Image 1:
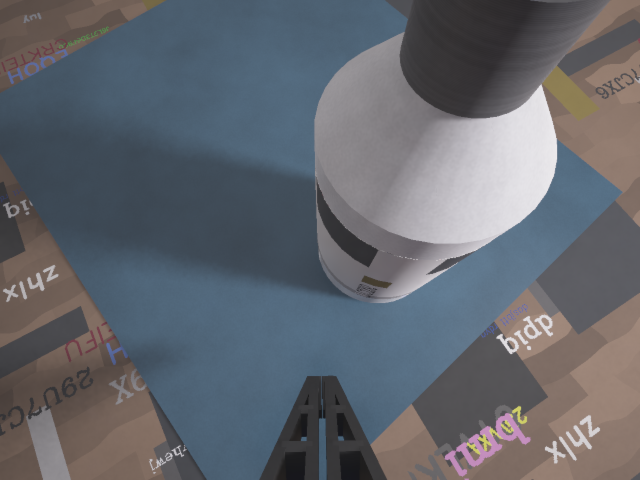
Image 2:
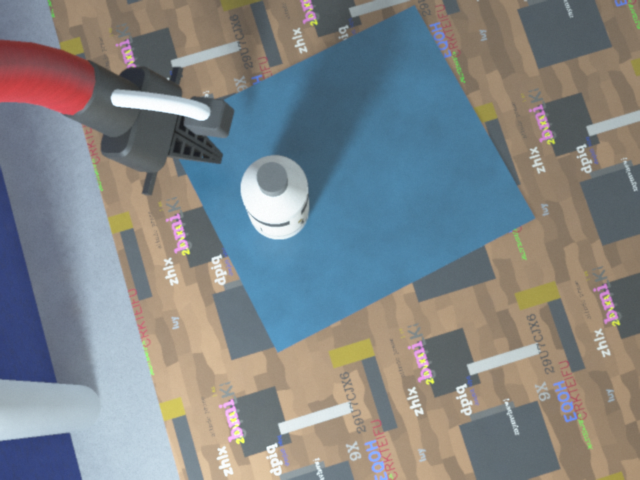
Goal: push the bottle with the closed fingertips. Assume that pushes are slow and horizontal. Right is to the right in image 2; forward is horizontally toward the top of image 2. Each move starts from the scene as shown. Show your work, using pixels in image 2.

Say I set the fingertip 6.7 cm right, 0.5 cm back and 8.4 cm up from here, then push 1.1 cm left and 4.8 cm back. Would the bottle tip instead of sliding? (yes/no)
Center of mass: [276, 197]
Path: [283, 141] to [270, 191]
The push is 12.8 cm up, and the edge of the base is 3.2 cm past the center of mass.
Tipping takes table friction over about 0.2, and most tables have more.
Answer: yes

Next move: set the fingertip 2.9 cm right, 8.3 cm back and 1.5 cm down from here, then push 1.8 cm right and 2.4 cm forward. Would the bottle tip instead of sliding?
Center of mass: [276, 197]
Path: [249, 242] to [266, 219]
The push is 2.9 cm up, and the edge of the base is 3.2 cm past the center of mass.
Tipping takes table friction over about 1.1, and most tables have less.
Answer: No

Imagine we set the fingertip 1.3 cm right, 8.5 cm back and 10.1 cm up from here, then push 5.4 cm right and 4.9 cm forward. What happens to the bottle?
Center of mass: [276, 197]
Path: [222, 222] to [282, 169]
The push is 14.5 cm up, and the edge of the base is 3.2 cm past the center of mass.
Tipping takes table friction over about 0.2, and most tables have more.
Answer: It starts to tip over.
